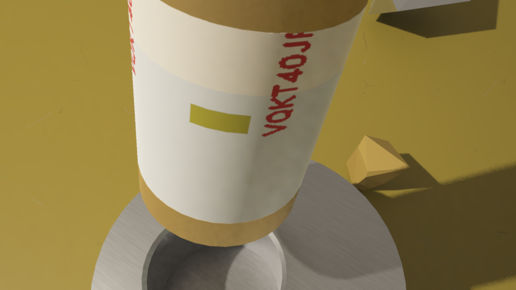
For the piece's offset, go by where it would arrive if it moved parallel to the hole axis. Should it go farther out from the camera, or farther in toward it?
Farther in toward the camera, 17.6 mm.

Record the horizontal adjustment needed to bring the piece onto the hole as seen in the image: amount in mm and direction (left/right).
9.0 mm left

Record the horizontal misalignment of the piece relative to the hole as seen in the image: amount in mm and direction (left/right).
9.0 mm right

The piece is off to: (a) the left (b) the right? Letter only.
b

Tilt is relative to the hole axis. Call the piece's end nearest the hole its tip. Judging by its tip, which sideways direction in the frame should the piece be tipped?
Right

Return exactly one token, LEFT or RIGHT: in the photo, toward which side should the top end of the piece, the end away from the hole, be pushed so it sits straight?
LEFT

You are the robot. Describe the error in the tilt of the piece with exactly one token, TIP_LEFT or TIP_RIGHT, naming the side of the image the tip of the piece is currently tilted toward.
TIP_LEFT

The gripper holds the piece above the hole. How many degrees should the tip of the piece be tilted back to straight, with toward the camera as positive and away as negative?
-5°

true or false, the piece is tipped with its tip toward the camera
true

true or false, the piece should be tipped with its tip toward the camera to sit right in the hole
false
